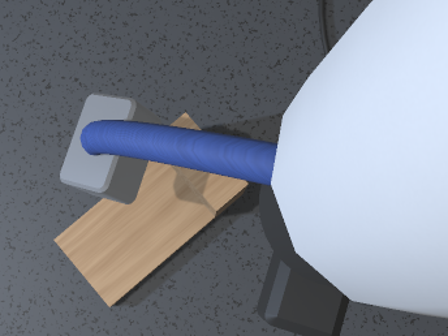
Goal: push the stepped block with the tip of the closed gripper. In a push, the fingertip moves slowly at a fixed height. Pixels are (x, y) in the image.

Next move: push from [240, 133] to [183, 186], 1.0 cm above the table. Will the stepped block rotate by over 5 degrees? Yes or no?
No
